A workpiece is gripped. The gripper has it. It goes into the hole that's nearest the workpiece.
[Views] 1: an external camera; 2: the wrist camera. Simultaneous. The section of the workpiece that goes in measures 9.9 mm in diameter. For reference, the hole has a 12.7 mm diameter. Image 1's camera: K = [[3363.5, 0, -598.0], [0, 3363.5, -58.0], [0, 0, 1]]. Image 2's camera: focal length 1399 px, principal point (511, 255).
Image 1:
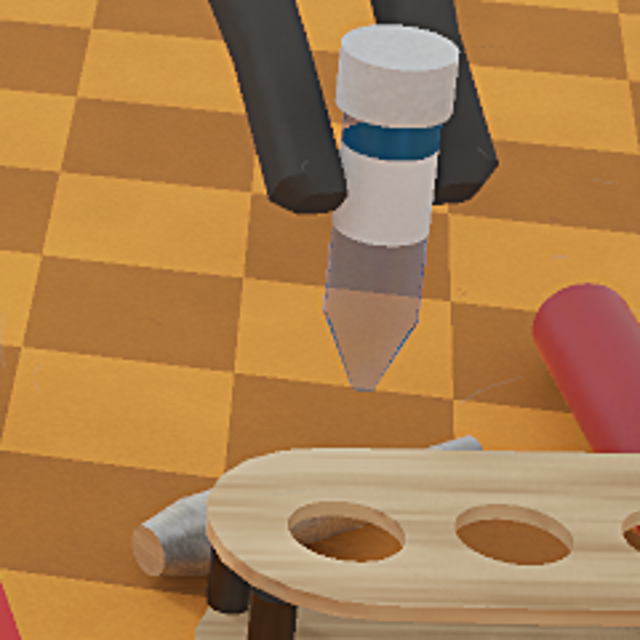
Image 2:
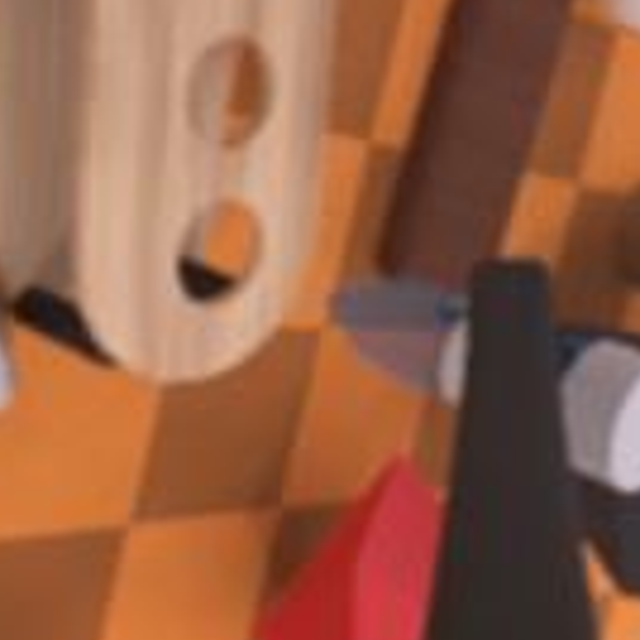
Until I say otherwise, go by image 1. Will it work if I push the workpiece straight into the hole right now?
Yes. It's lined up and straight, so slide it straight in.

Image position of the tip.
(362, 386)

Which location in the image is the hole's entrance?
(346, 531)

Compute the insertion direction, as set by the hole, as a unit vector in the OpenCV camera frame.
[0.01, 0.93, 0.37]

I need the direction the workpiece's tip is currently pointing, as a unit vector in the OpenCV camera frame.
[0.01, 0.93, 0.37]

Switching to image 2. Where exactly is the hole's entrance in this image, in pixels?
(221, 253)

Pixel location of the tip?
(333, 298)

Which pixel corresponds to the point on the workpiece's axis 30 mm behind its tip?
(558, 390)

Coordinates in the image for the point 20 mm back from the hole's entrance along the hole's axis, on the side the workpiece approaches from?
(345, 303)

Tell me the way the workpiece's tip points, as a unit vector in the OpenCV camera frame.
[-0.77, -0.26, 0.58]

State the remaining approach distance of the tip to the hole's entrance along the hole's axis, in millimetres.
18.2 mm

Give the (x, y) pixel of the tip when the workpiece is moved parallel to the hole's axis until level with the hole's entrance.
(221, 253)

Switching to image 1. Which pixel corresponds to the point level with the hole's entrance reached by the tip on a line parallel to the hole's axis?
(346, 531)
